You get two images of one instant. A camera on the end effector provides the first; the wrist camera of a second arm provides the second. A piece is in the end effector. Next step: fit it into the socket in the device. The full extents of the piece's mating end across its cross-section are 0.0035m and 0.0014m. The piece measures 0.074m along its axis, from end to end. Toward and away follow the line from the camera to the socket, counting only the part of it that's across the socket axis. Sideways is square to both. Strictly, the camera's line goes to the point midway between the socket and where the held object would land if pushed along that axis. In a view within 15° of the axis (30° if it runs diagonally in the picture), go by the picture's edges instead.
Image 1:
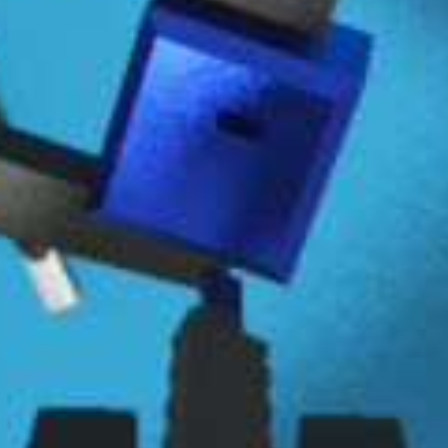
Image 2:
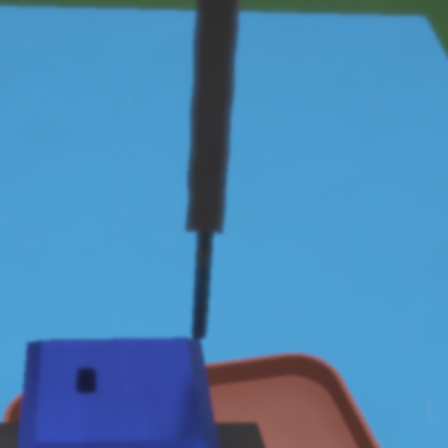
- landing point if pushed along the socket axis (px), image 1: [228, 261]

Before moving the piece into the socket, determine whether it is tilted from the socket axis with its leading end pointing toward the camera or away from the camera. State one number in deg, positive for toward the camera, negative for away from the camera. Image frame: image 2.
7

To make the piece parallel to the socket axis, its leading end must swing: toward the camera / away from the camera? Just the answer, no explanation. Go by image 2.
away
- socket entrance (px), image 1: [239, 126]

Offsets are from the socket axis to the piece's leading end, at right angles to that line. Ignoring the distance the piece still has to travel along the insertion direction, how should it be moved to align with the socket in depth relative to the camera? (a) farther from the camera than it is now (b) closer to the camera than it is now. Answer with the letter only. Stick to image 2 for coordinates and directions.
b

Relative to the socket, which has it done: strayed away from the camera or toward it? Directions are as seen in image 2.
away
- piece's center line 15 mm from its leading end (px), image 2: [208, 185]
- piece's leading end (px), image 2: [199, 330]
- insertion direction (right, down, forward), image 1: [0.15, -0.37, 0.92]

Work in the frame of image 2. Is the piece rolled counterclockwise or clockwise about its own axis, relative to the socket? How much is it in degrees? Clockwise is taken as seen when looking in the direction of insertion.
11 deg clockwise

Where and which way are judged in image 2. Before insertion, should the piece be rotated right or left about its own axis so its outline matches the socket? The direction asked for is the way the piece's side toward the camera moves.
right
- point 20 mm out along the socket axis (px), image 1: [204, 206]
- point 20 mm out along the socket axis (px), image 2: [81, 198]
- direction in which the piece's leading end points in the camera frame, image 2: [0.00, 0.84, 0.54]
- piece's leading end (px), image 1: [222, 277]

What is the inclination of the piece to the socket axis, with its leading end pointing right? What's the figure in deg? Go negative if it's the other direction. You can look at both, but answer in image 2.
1

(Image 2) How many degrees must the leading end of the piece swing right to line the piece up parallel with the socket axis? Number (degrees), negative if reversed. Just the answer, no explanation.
-1
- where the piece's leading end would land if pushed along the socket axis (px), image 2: [197, 359]
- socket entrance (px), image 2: [86, 379]

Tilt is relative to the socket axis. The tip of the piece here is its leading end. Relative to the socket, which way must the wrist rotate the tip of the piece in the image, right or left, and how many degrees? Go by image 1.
Right, 7 degrees

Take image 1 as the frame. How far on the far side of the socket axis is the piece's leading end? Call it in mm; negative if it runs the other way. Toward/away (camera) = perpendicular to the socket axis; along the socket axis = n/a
11.1

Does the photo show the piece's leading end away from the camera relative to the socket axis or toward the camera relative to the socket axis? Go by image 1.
away
